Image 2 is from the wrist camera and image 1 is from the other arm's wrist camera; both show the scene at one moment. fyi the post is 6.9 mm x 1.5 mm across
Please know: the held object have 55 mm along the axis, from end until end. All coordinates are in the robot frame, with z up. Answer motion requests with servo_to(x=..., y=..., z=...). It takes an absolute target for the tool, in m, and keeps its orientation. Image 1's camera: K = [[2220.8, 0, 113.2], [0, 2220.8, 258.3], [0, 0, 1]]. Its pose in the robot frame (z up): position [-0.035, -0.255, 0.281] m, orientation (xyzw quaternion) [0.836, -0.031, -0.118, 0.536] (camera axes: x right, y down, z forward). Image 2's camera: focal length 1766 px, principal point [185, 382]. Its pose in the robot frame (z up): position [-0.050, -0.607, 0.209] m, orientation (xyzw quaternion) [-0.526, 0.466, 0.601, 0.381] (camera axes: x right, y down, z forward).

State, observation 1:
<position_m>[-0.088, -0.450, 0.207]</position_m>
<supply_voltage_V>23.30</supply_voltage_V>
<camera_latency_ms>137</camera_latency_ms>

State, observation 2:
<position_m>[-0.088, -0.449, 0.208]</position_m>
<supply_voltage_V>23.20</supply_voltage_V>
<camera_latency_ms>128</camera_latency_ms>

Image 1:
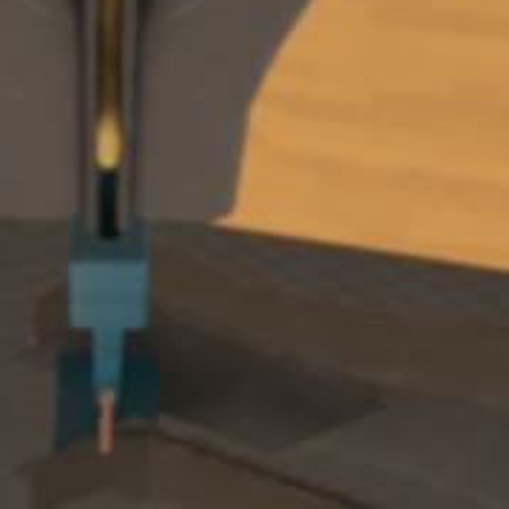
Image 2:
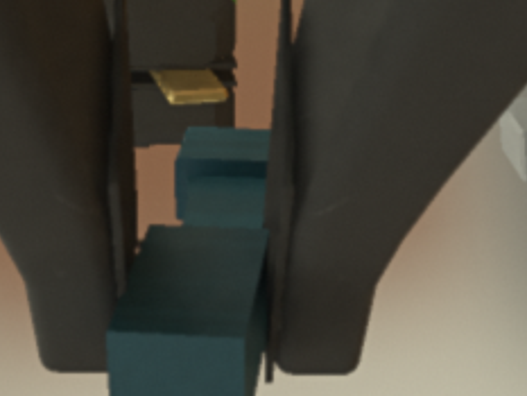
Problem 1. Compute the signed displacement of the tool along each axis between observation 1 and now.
[0.000, 0.001, 0.001]

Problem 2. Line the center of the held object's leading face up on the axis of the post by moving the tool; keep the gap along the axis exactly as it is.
servo_to(x=-0.088, y=-0.449, z=0.208)
